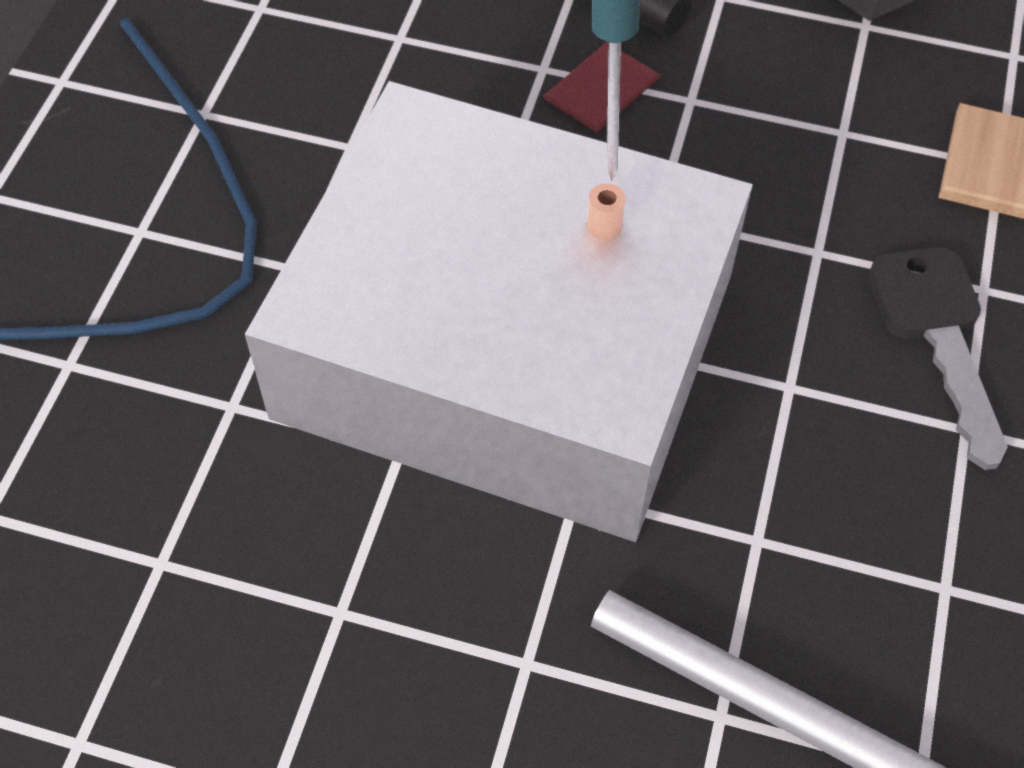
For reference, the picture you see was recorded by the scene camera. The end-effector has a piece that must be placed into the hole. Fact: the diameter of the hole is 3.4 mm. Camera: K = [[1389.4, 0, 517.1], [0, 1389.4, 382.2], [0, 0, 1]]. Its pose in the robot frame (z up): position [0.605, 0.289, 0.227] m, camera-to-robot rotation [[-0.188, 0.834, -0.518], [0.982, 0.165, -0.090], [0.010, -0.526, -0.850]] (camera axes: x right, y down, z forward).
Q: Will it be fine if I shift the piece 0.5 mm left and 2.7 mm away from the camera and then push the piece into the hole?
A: Not yet. That move goes the wrong way. Swing the piece's back end 3° right and 4° toward the camera, pivoting on its tip. Shift the piece 0.5 mm left and 2.7 mm toward the camera. Then guide it straight in.

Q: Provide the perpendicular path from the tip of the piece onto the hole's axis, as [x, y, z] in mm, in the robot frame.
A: [2.7, -0.3, 0.0]

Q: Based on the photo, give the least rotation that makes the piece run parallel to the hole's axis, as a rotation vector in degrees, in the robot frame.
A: [-4, 4, 0]

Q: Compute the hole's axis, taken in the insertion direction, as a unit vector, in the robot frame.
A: [0.00, 0.00, -1.00]

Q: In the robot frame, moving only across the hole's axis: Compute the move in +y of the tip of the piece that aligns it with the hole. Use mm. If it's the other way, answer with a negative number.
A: -0.3

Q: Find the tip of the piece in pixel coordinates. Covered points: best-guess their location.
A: (611, 180)

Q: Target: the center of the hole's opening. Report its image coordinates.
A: (607, 197)

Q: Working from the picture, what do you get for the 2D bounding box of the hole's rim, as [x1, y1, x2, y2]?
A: [597, 190, 616, 205]

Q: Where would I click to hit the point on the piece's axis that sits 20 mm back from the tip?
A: (613, 95)

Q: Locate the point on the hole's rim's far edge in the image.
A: (608, 190)

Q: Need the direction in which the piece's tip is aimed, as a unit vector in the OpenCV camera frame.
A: [0.04, 0.59, 0.81]

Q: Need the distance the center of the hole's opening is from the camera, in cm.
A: 24.8 cm

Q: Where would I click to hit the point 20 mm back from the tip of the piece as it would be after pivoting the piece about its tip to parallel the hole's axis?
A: (620, 101)

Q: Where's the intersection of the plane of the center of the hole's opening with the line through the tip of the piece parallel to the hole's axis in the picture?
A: (611, 186)

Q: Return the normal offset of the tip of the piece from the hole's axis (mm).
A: 2.8
